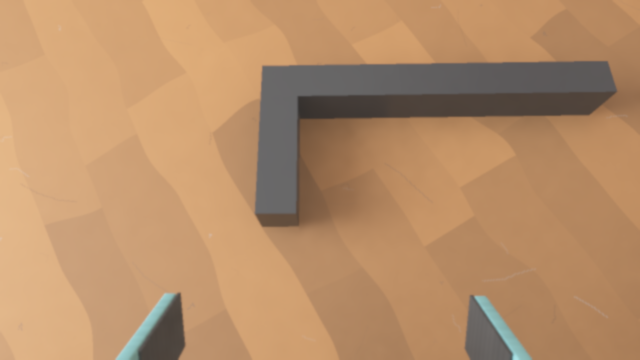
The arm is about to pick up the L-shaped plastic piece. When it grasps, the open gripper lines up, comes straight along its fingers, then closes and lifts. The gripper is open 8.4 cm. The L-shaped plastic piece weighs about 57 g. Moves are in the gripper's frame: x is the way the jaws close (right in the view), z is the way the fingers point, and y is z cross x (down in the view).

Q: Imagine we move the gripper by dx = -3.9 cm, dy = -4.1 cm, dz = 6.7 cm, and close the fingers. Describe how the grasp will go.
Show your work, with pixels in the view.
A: Open fingertips: (138, 147) and (332, 147)
Their height above the table: 1.0 cm
Way in: clear.
The fingers overlap it by 1.8 cm from their tips.
Width at the pads: 1.6 cm
Once gripped, the pads press on it head-on.
Weight: about 57 g
Center of mass: (394, 108)
The pads can hold that.
Answer: It's held firmly, and lifts cleanly.

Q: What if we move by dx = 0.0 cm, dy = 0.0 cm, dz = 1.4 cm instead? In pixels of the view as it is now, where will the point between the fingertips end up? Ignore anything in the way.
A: (324, 296)

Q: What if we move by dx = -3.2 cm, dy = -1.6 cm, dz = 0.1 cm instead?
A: (215, 270)

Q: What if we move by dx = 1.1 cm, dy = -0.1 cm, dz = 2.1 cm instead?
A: (355, 283)
